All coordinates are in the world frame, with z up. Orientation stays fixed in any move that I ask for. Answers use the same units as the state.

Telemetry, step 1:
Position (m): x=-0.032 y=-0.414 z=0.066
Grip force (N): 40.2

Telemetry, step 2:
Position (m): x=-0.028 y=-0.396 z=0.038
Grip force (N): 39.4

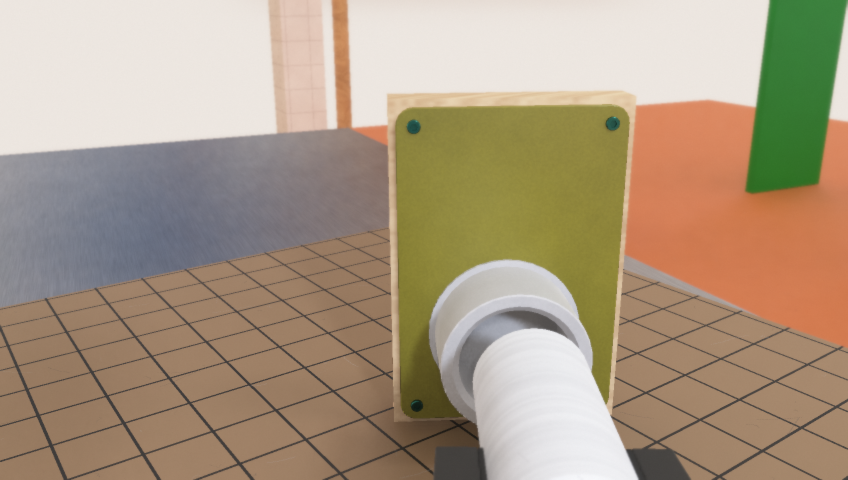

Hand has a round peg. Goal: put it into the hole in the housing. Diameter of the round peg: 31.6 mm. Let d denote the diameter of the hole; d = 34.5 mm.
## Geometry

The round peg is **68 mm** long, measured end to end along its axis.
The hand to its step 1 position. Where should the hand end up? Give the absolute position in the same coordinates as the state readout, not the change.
x=-0.032 y=-0.414 z=0.066
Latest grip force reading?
39.4 N
